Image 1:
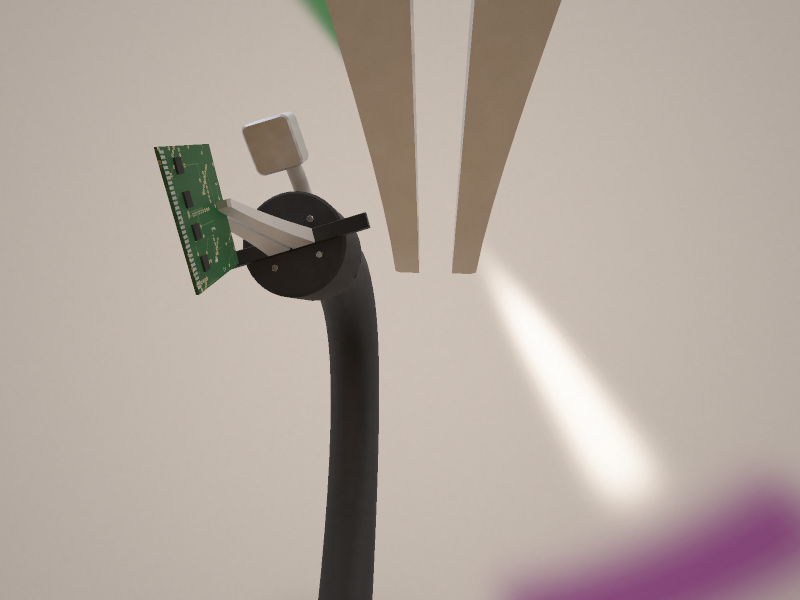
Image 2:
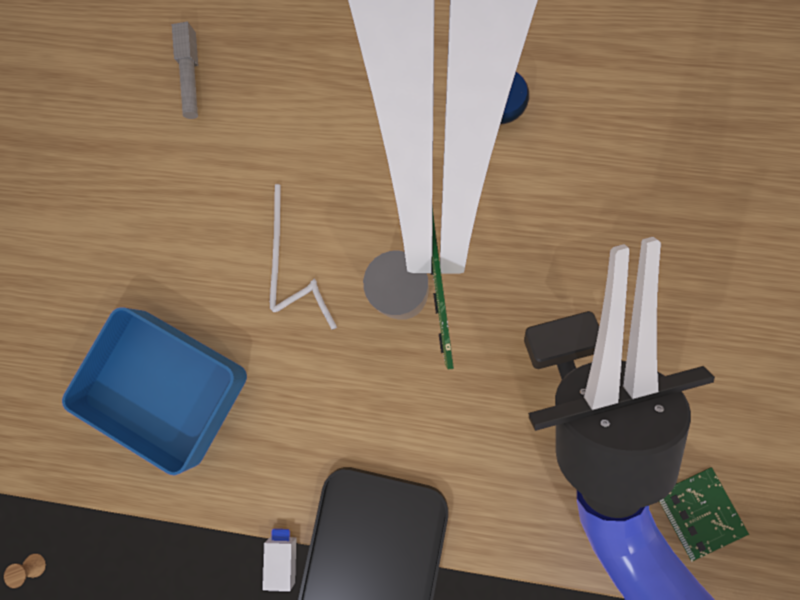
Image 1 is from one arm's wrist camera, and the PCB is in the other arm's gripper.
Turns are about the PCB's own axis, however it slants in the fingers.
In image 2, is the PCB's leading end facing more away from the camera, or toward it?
Away
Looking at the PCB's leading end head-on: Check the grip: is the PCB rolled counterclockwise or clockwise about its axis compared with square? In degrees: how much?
9° clockwise
